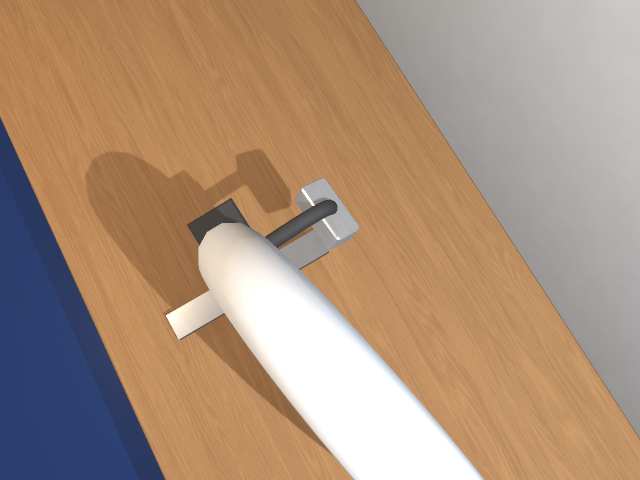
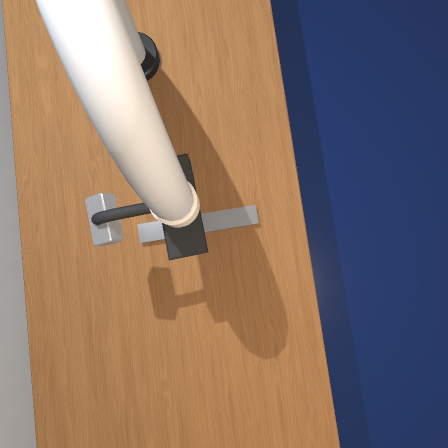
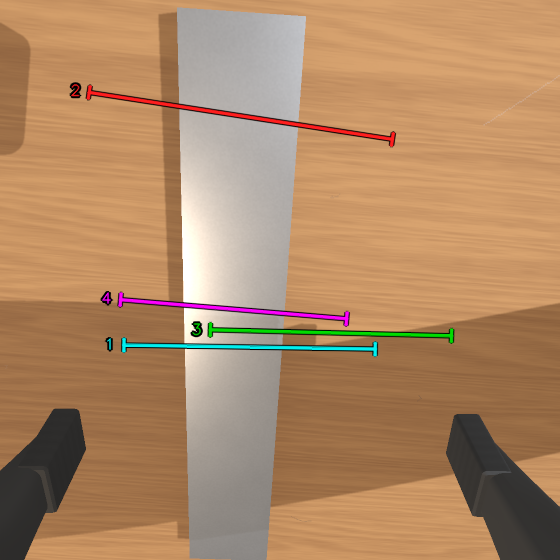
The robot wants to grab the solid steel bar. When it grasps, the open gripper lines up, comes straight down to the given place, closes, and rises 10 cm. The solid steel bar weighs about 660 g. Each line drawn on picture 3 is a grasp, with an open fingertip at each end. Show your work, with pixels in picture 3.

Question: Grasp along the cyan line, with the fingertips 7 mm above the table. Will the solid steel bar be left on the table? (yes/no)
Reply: Open fingertips: (123, 345) and (375, 349)
Way in: clear.
The fingers overlap it by 6 mm from their tips.
Width at the pads: 32 mm
Once gripped, the pads press on it head-on.
Weight: about 660 g
Center of mass: (234, 345), 0 mm horizontally from the middle of where it's gripped
The pads can hold that.
Answer: no
